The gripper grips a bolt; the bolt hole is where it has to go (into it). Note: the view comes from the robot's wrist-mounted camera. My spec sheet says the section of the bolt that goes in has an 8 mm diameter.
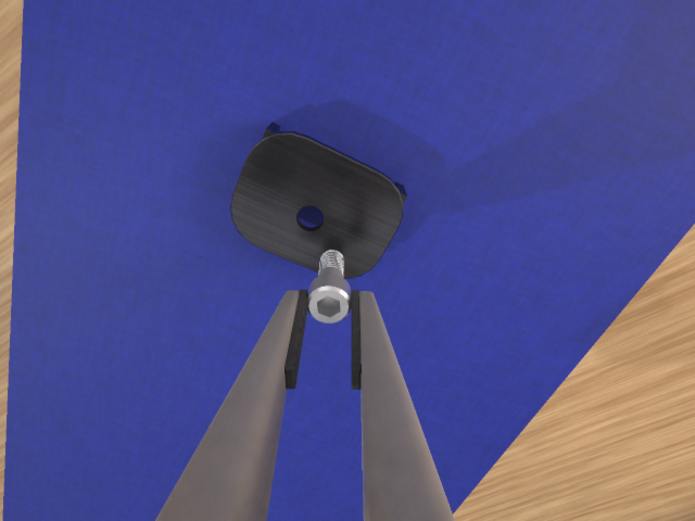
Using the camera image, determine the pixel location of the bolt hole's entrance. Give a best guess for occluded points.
x=310, y=218

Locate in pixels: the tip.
x=332, y=259

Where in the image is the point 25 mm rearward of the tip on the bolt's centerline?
x=329, y=301

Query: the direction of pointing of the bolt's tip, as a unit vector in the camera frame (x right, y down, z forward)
[0.00, -0.46, 0.89]

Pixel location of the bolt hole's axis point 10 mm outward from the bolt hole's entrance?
x=307, y=231

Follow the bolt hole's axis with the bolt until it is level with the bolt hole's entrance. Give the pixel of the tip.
x=332, y=259

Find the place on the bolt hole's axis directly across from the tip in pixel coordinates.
x=310, y=218

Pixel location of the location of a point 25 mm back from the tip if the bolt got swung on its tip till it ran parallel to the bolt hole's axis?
x=328, y=301

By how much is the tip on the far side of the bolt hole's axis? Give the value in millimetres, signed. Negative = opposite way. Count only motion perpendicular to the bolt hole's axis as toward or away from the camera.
13

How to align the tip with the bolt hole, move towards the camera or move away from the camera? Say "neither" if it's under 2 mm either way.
towards

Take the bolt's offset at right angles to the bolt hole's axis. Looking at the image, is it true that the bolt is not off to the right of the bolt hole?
No

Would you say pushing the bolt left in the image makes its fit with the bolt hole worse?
No

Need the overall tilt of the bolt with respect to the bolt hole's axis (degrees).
0.2°
